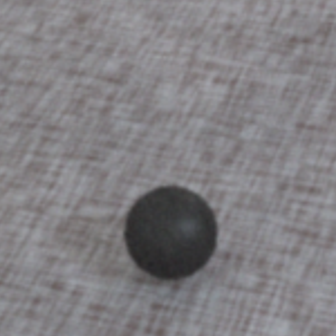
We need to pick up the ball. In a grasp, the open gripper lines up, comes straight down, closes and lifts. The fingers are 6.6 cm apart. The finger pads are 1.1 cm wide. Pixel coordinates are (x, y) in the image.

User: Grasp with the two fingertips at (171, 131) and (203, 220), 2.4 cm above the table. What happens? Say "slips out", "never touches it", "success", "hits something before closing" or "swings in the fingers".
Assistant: hits something before closing
